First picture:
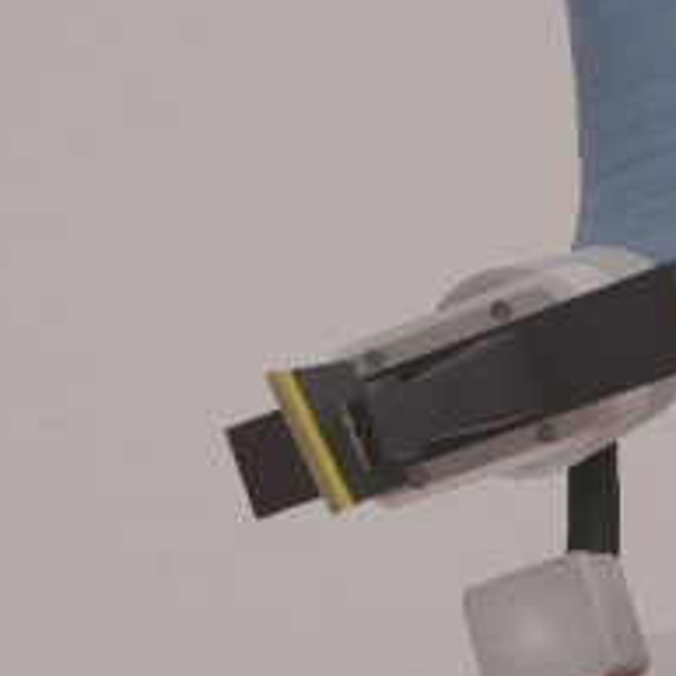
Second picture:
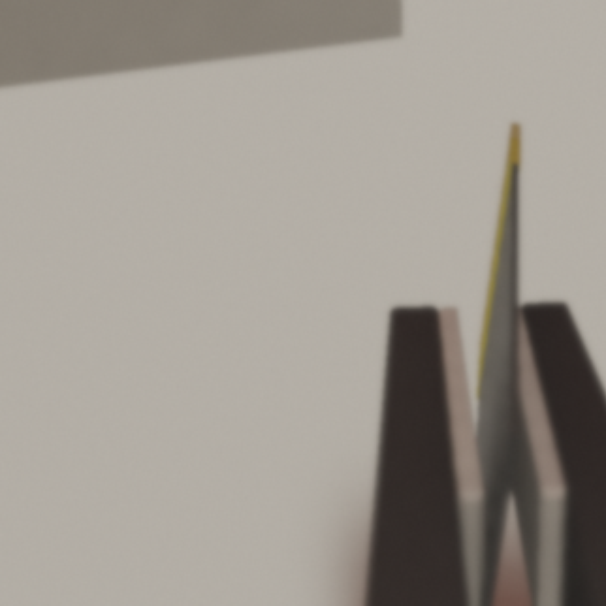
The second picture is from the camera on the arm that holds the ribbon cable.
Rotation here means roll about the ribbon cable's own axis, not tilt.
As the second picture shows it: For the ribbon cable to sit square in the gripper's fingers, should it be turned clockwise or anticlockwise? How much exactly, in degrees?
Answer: anticlockwise, 7°

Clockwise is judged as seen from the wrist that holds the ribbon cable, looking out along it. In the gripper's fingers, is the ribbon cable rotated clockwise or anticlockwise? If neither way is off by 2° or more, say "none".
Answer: clockwise

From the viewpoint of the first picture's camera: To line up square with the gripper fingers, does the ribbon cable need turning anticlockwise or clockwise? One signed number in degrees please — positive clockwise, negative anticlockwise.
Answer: 7

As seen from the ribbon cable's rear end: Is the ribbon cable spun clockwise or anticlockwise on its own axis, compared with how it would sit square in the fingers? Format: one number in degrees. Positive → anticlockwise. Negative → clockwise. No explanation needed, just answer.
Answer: -7
